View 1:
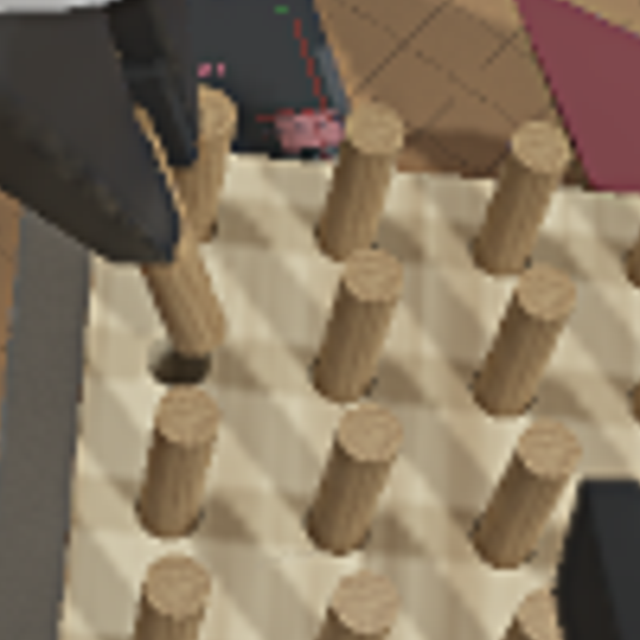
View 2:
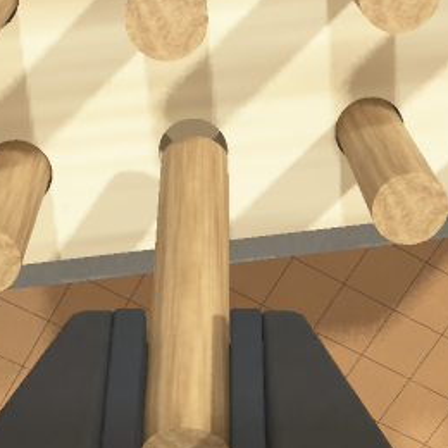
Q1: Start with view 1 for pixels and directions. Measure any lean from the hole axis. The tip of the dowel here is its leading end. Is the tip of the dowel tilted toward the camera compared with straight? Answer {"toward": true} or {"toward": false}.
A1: {"toward": true}
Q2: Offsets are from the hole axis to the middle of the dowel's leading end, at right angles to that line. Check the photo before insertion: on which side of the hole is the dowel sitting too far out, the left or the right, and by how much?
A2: The right, 1.4 mm
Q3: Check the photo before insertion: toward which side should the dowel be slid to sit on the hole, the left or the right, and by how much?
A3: The left, 1.4 mm
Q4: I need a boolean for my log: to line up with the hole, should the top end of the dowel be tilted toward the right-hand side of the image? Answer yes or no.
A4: yes
